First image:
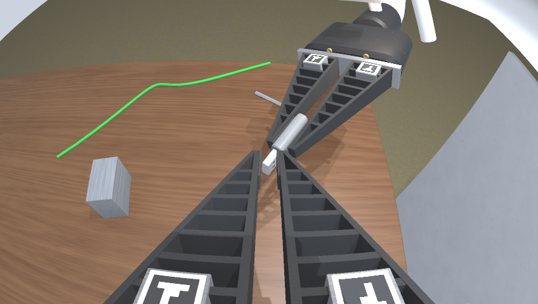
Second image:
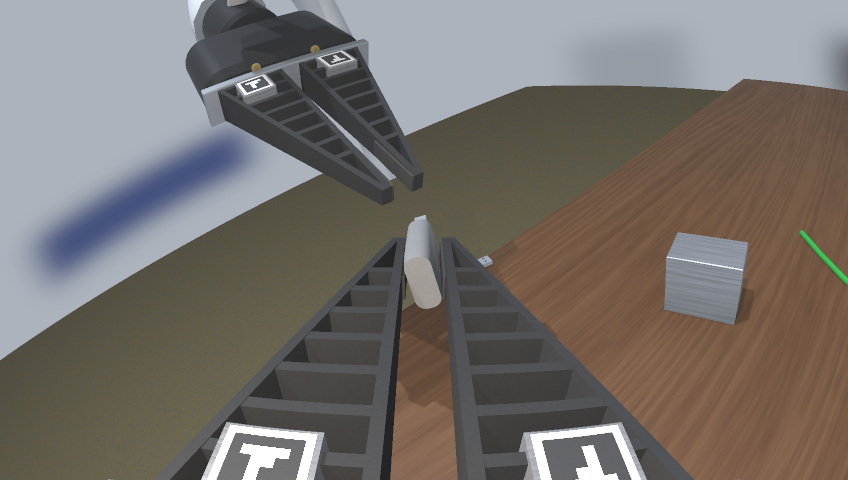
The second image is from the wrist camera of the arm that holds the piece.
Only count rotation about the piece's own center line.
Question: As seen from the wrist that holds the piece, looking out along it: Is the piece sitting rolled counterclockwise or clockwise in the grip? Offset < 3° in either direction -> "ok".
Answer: Counterclockwise

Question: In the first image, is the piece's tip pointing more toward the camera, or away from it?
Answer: Toward

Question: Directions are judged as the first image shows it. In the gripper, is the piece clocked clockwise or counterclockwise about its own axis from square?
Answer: Clockwise
